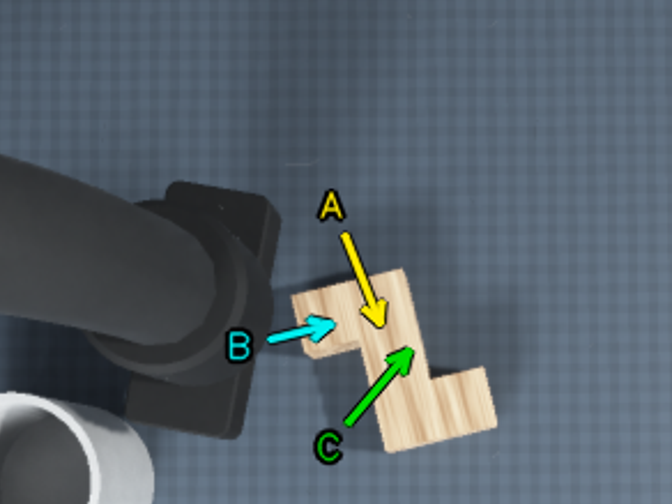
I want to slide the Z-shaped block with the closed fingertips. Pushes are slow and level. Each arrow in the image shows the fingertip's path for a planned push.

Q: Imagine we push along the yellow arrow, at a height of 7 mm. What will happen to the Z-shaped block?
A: It slides along with almost no turn.

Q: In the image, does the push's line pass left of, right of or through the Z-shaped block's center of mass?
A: Through it

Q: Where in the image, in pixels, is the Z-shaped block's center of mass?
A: (396, 362)

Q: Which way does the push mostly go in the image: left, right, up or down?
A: down

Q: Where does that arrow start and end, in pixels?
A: From (345, 235) to (380, 323)
